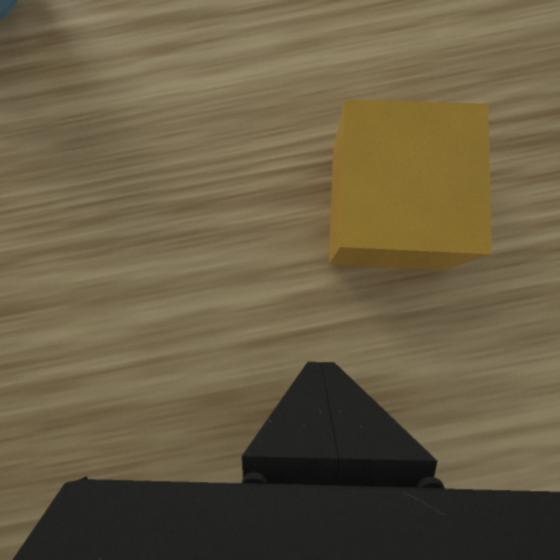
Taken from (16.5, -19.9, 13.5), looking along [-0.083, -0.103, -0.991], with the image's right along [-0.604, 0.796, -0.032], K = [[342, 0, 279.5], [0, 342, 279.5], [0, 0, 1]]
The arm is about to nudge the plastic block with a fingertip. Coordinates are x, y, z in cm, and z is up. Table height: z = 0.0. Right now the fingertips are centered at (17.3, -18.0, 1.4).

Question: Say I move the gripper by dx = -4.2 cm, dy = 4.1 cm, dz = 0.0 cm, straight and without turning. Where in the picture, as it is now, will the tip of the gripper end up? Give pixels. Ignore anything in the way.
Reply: (491, 353)

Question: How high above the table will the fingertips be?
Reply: 1.4 cm

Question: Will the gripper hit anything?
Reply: No.

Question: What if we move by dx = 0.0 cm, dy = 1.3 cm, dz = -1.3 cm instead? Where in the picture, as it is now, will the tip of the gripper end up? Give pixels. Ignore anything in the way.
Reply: (345, 393)
